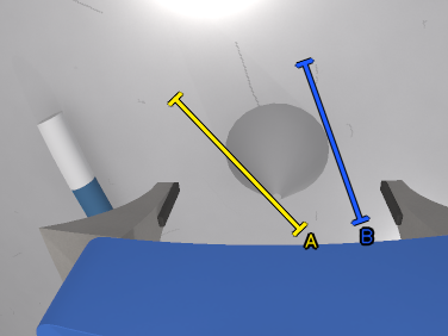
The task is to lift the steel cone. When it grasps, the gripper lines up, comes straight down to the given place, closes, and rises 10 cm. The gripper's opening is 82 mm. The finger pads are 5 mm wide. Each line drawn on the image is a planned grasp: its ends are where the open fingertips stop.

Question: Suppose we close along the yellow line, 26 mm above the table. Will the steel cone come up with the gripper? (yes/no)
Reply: no
